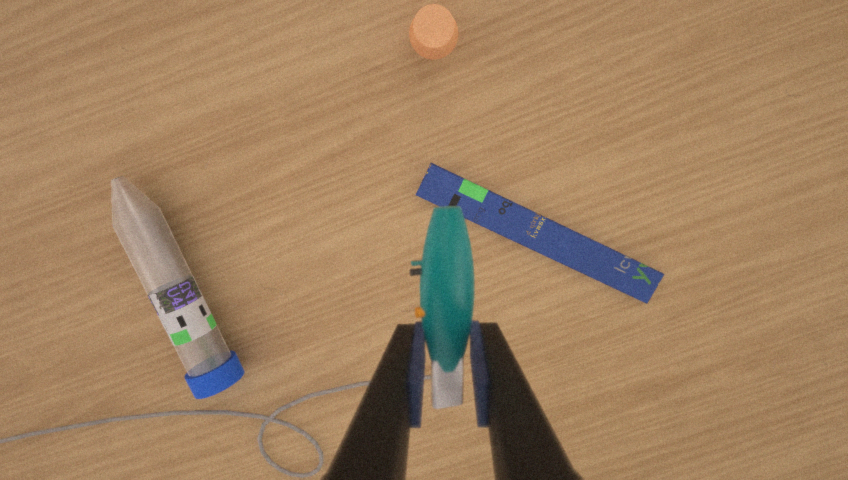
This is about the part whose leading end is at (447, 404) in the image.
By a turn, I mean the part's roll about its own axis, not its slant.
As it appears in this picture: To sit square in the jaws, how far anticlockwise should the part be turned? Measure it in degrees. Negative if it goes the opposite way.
-17.7

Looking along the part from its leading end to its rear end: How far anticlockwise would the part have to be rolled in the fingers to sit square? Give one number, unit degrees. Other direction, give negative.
17.7

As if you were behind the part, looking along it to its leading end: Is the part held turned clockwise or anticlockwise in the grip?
anticlockwise
